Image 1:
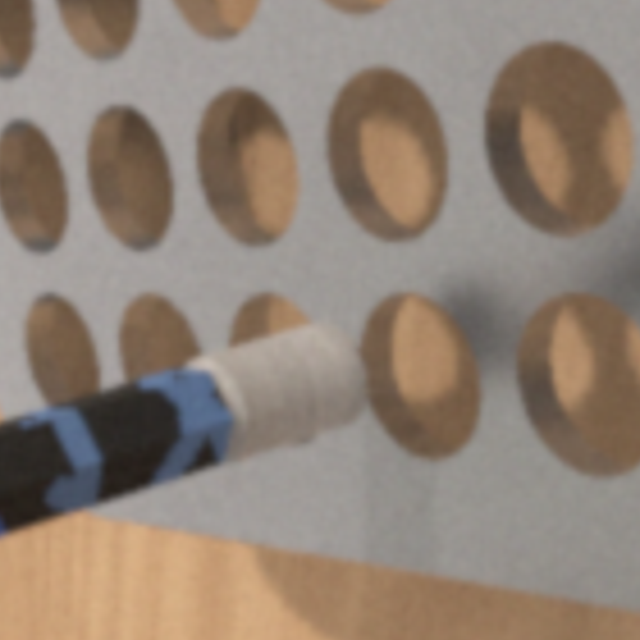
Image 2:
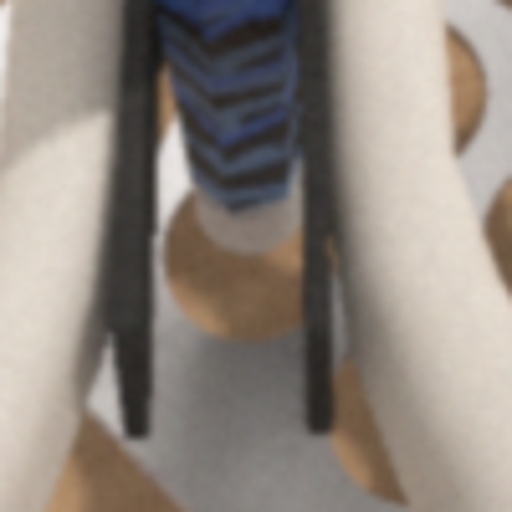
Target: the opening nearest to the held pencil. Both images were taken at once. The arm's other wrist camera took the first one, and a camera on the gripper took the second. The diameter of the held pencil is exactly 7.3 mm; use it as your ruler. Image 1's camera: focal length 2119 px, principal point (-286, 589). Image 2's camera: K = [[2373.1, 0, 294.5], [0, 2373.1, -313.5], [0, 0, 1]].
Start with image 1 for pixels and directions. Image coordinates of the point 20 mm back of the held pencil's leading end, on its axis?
(95, 448)

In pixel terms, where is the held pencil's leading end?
(341, 370)

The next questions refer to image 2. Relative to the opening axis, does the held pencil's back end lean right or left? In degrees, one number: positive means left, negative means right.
0

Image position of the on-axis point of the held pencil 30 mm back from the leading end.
(237, 74)

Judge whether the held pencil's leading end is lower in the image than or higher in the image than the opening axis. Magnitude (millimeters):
Higher, 2 mm

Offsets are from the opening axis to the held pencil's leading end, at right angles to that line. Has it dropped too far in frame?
No

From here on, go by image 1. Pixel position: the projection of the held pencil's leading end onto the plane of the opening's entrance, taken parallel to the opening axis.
(401, 352)

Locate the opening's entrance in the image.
(418, 377)

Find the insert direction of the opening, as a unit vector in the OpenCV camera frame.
[0.90, -0.28, 0.34]

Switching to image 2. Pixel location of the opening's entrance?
(249, 251)

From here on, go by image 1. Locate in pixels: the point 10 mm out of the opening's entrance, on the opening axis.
(300, 414)

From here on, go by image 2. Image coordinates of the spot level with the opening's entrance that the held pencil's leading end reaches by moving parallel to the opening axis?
(253, 219)

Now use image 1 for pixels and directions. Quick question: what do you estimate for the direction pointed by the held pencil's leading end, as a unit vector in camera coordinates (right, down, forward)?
[0.90, -0.29, 0.34]

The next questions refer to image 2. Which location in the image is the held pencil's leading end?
(250, 201)
